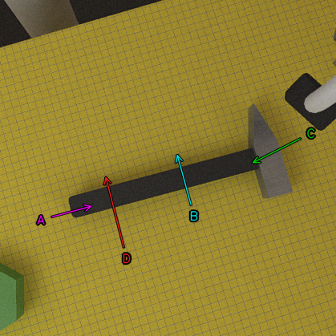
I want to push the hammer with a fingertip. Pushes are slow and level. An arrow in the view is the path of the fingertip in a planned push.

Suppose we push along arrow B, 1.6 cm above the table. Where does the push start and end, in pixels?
From (191, 205) to (177, 155)

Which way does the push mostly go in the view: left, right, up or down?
up

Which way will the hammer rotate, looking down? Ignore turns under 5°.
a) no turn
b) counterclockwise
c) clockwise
c
